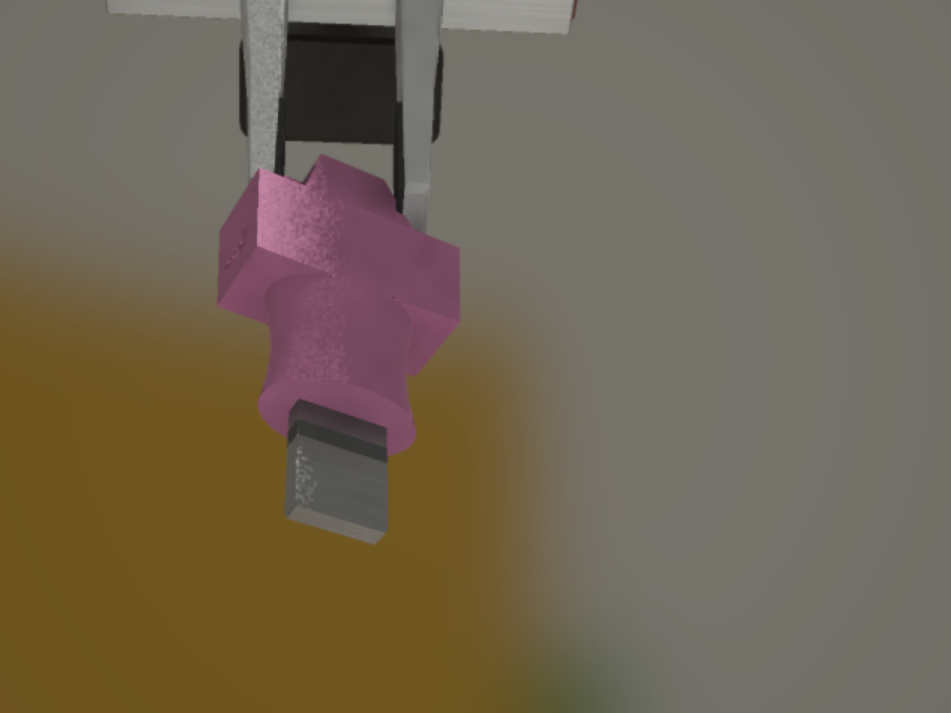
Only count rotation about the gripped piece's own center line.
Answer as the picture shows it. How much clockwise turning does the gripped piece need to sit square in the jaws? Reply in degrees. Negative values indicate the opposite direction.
-26
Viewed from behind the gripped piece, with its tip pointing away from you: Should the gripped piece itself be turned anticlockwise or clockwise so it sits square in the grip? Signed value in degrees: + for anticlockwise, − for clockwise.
-26
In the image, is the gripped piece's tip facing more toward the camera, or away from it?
toward
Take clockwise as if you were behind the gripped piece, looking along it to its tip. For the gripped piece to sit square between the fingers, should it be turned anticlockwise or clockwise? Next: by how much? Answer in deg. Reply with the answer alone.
clockwise, 26°
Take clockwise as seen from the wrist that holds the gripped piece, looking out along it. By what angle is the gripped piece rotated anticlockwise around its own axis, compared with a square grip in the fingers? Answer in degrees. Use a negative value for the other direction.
26
